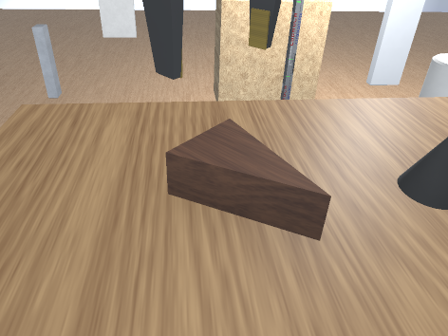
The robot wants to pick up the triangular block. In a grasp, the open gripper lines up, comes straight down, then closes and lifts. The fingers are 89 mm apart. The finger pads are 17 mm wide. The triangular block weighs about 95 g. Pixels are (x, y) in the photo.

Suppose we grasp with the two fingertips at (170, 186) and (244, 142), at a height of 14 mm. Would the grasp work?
Yes.
